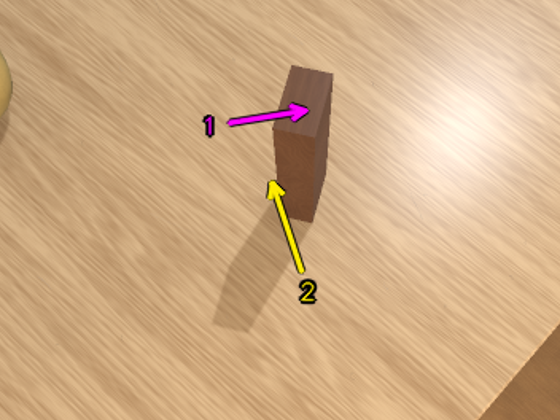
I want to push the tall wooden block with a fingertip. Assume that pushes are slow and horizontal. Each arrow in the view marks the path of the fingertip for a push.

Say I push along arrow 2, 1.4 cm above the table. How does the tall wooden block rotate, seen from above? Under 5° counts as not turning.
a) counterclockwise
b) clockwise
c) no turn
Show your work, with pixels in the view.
The push goes from [301, 270] to [272, 183].
In the view, it goes mostly up.
The center of mass is at [303, 154]. Projected to the push's height, it's at [303, 182].
The push's line passes left of the center of mass.
Pushing up, left of the center of mass, turns it clockwise.
Answer: b
